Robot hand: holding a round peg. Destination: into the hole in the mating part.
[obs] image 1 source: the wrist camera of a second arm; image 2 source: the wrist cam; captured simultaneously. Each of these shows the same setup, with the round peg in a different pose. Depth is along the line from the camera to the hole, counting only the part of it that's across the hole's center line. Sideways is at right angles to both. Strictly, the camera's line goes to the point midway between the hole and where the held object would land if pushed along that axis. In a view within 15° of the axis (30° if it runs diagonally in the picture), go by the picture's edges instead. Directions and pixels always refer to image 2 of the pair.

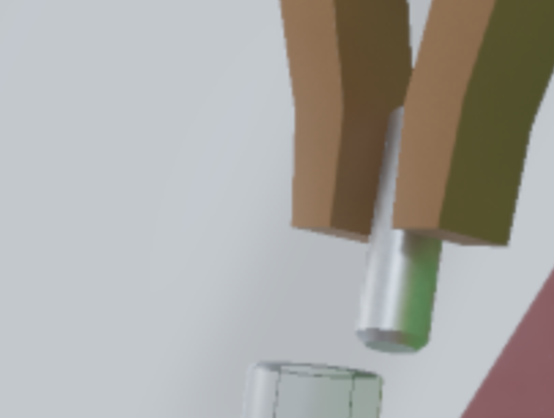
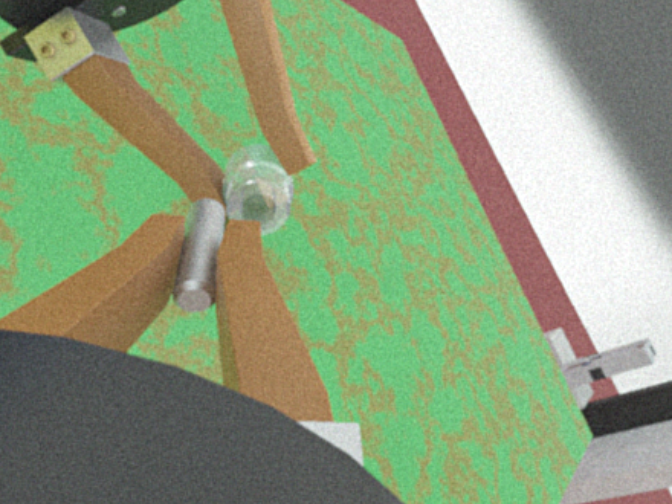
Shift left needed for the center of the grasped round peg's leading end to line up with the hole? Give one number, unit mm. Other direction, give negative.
-14.2
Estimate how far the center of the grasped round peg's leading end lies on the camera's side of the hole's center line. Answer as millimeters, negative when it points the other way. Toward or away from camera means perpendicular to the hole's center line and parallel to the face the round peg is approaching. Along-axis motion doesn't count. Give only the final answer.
+0.1
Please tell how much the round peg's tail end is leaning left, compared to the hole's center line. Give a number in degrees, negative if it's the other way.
-1
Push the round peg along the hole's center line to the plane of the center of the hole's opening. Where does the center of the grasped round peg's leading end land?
[207, 205]

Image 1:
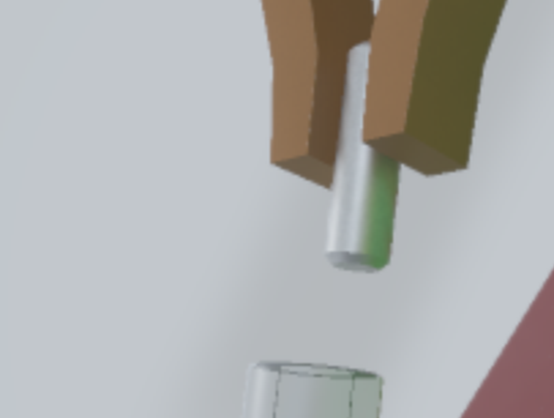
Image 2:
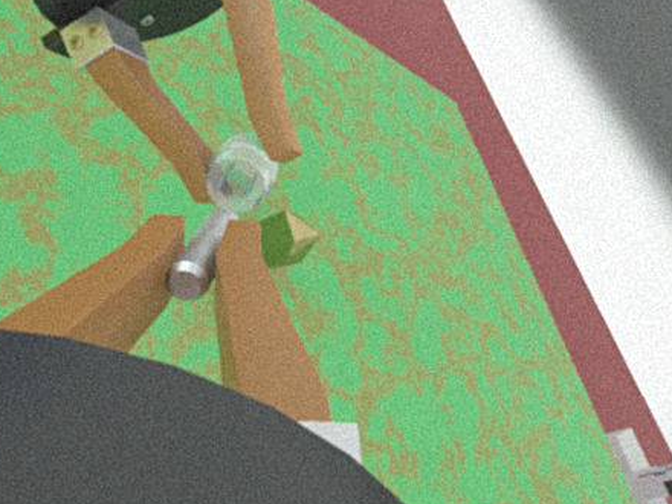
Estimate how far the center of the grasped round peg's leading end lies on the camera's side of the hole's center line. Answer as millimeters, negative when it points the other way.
-5.0
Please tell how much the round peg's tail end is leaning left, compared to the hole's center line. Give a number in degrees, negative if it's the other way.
+3
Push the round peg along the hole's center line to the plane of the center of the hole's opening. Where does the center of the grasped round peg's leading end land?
[234, 201]
